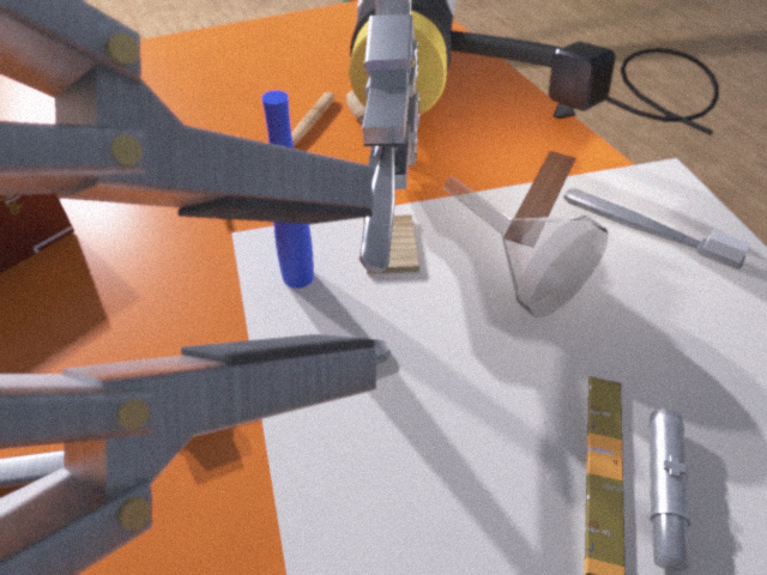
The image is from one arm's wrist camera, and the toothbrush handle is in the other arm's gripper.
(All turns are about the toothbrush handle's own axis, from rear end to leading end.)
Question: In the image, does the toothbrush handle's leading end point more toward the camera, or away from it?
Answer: toward
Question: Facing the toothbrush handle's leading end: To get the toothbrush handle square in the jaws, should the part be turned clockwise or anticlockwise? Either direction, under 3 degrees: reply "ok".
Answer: anticlockwise
